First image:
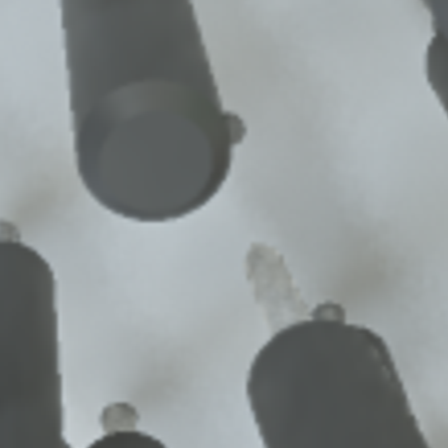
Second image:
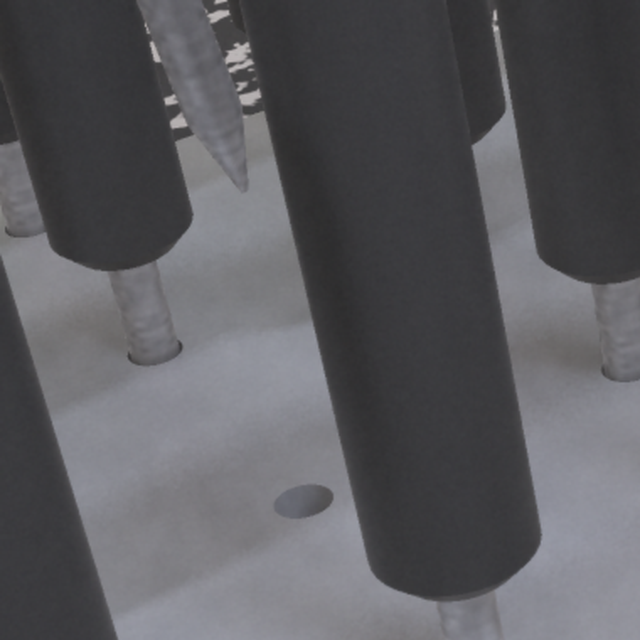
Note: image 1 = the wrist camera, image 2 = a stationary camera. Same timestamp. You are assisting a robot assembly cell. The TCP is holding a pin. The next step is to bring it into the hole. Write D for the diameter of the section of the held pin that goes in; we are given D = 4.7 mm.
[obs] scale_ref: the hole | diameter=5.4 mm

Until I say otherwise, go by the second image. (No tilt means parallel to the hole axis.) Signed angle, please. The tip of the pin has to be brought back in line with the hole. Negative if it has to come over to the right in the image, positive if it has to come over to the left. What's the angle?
7.6°
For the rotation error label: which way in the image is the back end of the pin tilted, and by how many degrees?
Left, 7.6°
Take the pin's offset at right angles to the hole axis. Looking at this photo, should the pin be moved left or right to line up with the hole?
It should be moved left.
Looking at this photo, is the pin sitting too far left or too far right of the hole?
It's sitting too far right.
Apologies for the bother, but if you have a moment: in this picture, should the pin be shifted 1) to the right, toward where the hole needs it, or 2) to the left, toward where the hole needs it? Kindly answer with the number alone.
2
